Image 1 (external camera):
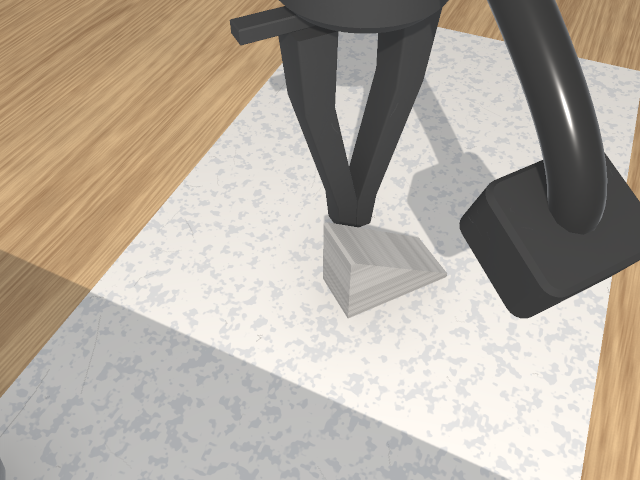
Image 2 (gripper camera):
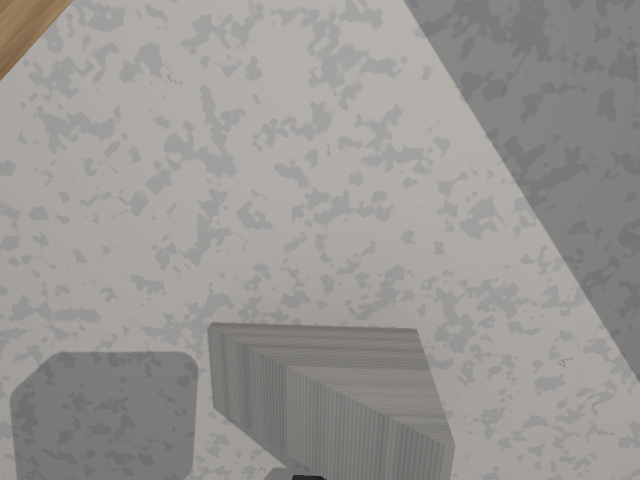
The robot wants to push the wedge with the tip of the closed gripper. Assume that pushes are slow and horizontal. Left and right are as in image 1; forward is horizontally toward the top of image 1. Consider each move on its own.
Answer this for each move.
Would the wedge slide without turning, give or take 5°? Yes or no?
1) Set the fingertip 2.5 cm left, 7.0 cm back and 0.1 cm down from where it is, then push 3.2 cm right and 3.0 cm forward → No
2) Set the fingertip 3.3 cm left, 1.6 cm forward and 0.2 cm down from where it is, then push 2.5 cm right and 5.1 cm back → No
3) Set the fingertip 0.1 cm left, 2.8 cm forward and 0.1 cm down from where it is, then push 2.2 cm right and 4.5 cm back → No
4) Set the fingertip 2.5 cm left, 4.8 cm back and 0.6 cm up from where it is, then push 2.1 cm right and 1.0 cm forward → Yes
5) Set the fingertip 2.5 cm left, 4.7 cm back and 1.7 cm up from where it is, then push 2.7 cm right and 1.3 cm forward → Yes
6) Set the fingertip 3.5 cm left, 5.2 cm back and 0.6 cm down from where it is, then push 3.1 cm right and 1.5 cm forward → Yes
